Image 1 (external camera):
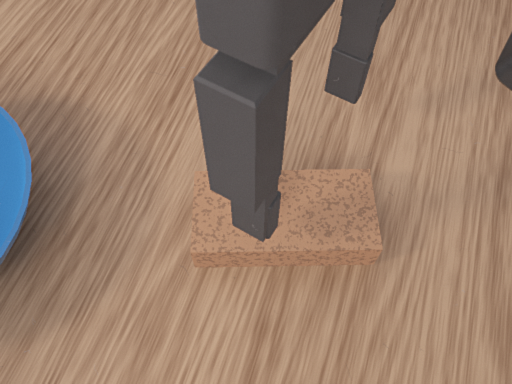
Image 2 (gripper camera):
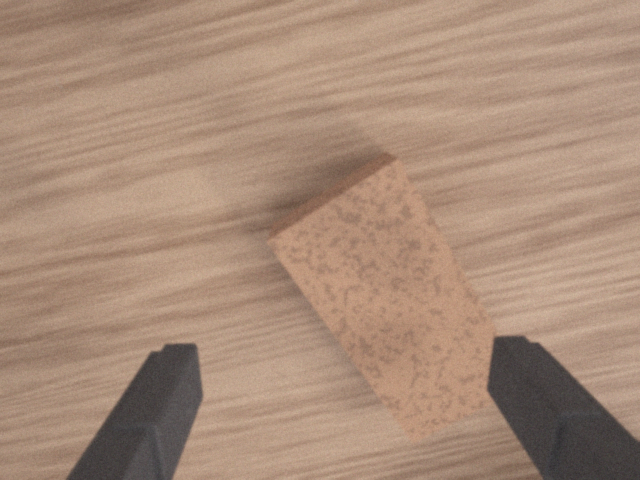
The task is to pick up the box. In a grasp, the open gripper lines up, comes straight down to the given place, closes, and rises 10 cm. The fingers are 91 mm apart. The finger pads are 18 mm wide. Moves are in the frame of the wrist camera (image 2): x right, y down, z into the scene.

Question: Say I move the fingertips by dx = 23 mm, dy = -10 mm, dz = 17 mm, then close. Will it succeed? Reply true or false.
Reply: false
